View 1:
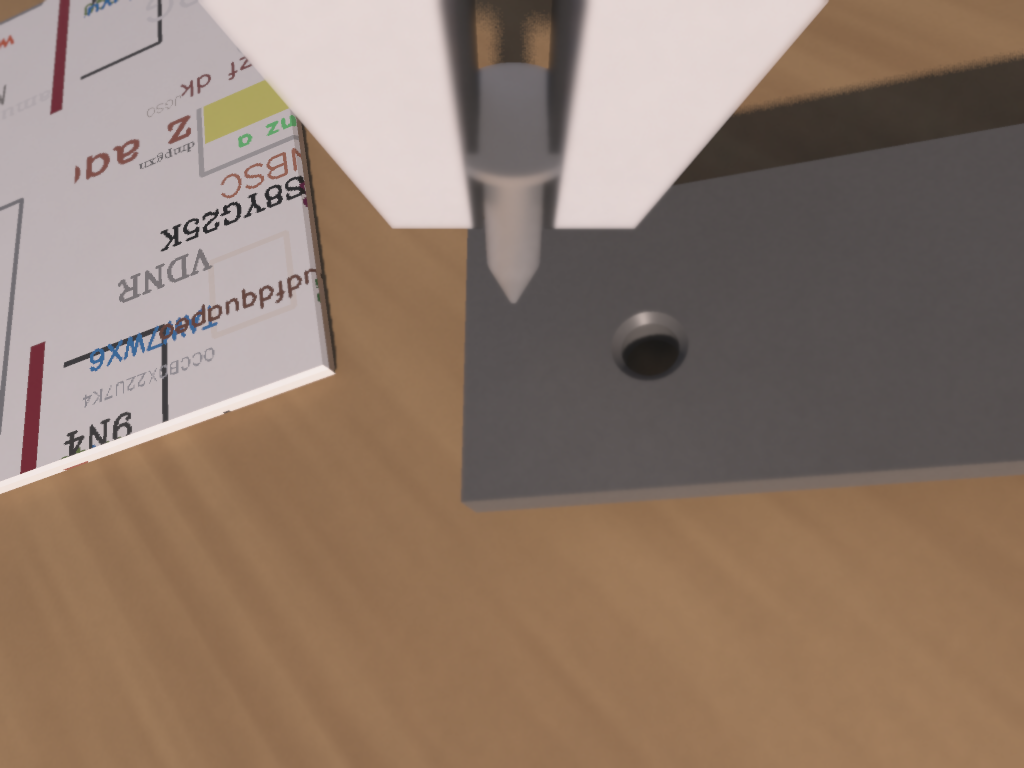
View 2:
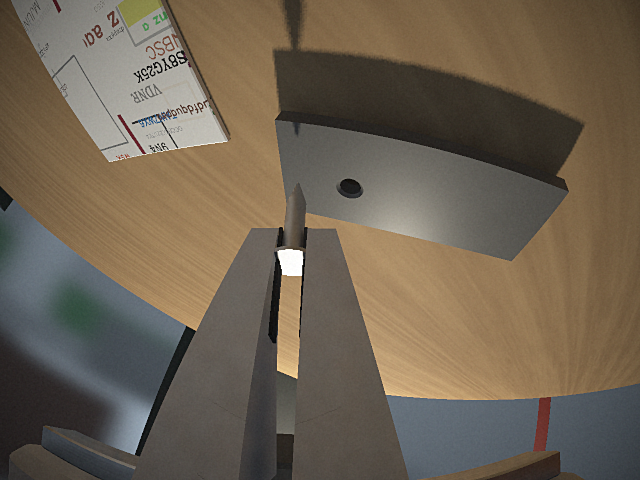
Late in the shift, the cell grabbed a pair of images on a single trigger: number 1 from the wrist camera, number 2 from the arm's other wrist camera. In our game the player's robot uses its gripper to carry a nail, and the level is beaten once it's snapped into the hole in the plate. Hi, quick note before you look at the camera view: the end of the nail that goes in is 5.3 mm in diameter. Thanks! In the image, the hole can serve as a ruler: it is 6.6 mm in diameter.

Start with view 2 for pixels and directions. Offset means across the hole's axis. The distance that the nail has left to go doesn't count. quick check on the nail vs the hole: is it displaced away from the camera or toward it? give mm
toward the camera, 0.7 mm
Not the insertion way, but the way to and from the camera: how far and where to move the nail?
0.7 mm farther from the camera
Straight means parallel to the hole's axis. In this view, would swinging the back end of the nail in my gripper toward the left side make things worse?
No
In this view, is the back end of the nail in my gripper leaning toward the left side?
No
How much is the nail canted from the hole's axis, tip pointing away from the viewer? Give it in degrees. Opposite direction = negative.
6
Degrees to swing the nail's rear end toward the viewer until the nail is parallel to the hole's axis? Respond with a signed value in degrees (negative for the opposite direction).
-6
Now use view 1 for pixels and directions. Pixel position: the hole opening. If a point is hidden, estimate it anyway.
x=649, y=345
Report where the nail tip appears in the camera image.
x=513, y=300
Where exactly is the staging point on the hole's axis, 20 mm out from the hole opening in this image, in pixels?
x=626, y=248
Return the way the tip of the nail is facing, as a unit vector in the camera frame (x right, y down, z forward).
[0.00, 0.41, 0.91]
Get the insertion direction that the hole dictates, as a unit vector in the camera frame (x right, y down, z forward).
[0.27, 0.37, 0.89]
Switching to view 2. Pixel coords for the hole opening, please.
x=349, y=188
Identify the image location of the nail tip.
x=298, y=183
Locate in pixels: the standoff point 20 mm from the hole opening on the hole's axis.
x=333, y=240
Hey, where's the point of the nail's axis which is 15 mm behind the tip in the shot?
x=294, y=223
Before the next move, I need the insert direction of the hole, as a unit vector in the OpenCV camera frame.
[0.28, -0.79, 0.54]
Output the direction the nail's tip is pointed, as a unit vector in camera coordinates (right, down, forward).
[0.01, -0.81, 0.58]
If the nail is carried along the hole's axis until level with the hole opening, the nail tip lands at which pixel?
x=305, y=169
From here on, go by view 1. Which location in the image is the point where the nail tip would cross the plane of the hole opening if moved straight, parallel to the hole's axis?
x=527, y=326
